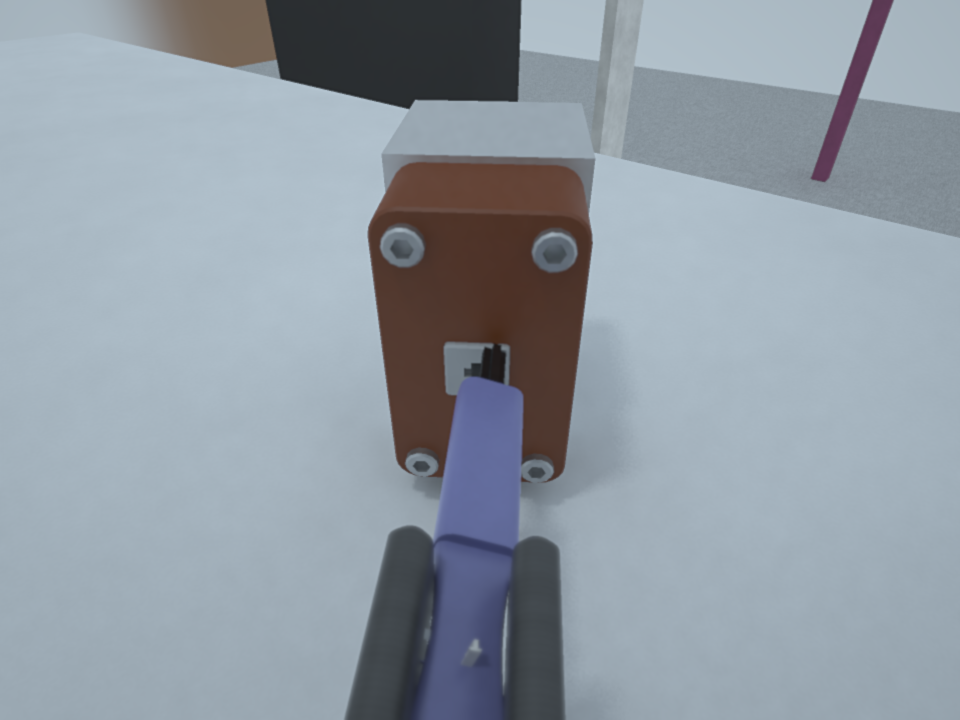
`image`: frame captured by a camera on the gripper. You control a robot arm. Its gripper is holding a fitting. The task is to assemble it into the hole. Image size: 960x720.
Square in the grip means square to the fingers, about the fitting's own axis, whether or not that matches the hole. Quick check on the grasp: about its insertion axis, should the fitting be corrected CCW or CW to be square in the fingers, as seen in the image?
CCW
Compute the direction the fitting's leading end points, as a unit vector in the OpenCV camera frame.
[0.08, -0.61, 0.79]
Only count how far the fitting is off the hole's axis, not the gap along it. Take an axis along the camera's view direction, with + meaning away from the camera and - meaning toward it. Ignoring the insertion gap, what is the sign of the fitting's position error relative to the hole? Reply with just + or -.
-
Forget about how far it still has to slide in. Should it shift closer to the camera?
No
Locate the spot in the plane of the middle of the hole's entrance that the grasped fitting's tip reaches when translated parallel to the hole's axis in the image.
(494, 351)
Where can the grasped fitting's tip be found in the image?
(494, 352)
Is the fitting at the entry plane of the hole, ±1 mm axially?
Yes
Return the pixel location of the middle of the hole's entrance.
(476, 373)
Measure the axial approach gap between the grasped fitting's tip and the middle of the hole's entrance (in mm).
0.2 mm
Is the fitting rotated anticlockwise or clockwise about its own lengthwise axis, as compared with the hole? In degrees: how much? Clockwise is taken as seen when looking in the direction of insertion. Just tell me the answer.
Clockwise, 17 deg
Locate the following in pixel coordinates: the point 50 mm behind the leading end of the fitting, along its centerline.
(463, 663)
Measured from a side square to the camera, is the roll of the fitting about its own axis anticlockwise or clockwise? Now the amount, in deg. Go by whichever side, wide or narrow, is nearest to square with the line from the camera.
Clockwise, 13 deg
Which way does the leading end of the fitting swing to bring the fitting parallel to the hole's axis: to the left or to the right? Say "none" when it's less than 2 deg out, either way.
none
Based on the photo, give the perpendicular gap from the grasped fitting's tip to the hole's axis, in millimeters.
5.5 mm
